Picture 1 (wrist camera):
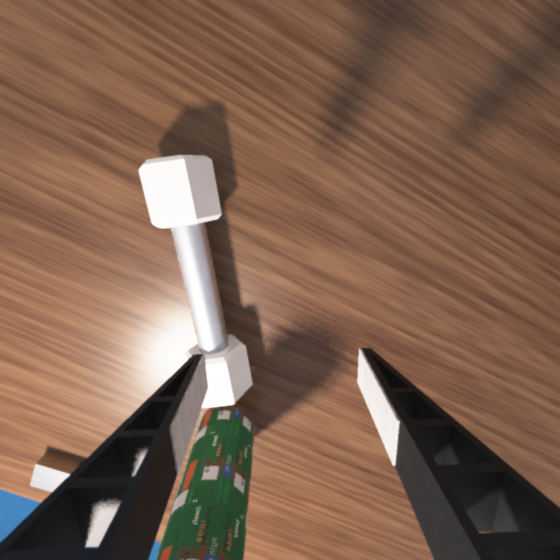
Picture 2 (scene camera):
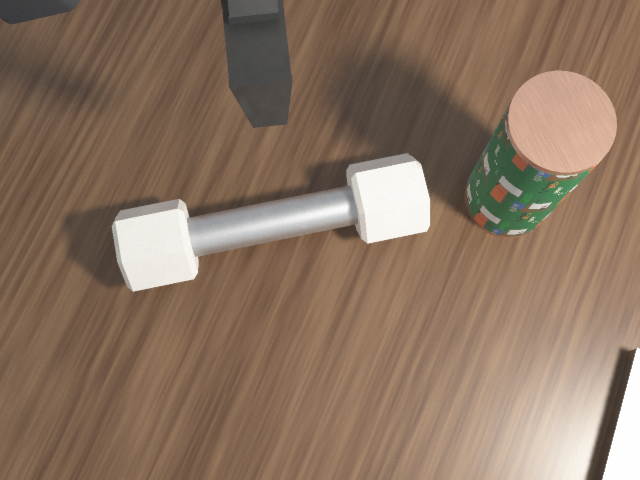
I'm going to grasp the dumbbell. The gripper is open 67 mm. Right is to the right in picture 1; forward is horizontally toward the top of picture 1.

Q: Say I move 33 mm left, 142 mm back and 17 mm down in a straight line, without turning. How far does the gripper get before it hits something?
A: About 114 mm
